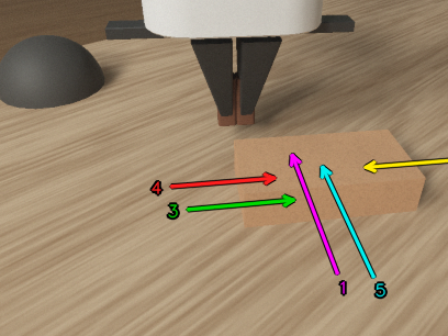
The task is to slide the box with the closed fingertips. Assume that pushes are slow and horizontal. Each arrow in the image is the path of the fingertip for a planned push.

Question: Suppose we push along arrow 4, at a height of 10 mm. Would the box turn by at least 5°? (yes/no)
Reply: no
